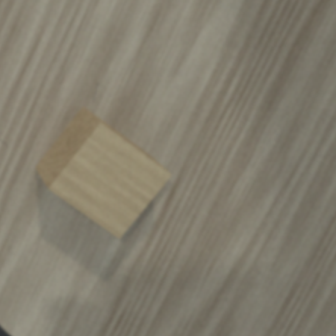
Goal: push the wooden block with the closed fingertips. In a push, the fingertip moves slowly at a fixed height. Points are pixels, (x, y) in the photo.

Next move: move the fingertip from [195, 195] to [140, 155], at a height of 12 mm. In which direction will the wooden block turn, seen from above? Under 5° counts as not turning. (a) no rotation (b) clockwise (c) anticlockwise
c
